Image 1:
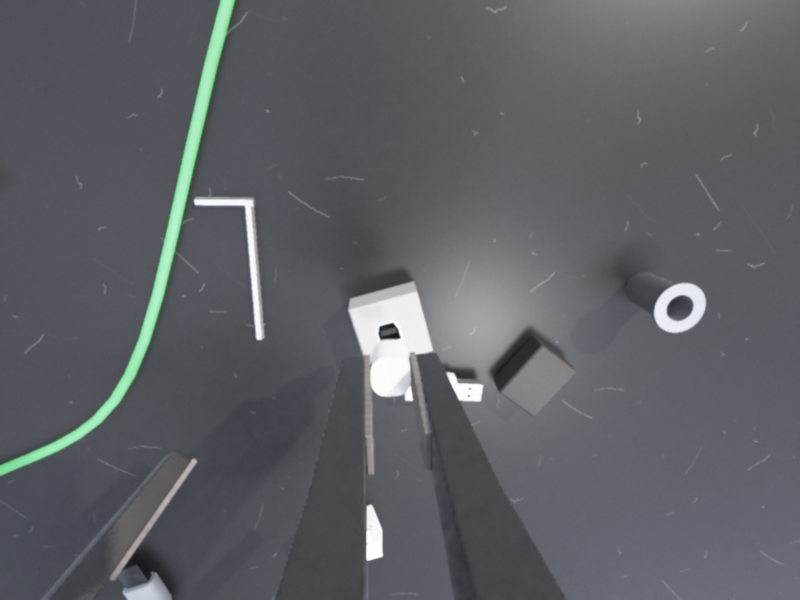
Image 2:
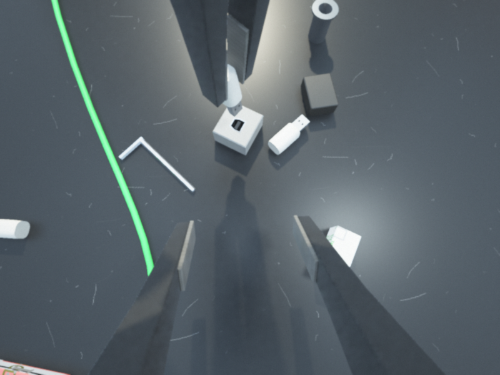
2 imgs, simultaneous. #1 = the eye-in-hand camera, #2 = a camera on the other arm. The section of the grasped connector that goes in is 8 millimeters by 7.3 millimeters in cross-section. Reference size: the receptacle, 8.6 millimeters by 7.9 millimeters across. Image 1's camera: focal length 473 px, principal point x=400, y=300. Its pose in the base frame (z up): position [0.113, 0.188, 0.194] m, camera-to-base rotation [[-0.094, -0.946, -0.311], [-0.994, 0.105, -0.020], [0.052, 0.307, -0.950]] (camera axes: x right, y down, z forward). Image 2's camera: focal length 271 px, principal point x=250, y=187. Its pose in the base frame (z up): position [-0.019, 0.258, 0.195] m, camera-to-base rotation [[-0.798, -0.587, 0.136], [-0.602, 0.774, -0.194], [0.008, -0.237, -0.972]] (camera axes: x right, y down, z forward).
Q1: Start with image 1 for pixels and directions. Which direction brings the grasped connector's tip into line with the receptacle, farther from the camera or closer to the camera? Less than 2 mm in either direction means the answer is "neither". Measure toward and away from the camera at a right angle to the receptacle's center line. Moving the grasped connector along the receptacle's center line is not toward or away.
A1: neither

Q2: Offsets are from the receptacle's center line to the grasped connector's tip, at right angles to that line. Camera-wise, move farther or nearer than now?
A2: Farther

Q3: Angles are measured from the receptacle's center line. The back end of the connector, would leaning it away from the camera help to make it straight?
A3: Yes

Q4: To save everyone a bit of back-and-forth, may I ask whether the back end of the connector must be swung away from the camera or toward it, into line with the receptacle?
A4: Away

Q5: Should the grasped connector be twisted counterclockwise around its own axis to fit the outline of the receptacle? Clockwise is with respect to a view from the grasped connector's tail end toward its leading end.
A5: Yes
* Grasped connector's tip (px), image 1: x=389, y=348
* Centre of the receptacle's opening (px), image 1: x=388, y=332
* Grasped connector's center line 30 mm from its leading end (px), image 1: x=390, y=373
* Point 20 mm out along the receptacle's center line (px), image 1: x=390, y=353
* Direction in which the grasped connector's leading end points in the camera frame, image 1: [-0.03, -0.15, 0.99]
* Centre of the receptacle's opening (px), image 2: x=237, y=124
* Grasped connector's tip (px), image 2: x=234, y=110
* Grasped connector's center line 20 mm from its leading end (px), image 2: x=228, y=89
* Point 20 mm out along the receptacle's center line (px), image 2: x=236, y=110
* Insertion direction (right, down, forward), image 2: [-0.01, 0.24, 0.97]
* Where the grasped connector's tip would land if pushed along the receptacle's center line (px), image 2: x=235, y=123
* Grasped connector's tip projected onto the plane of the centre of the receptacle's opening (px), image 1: x=388, y=329
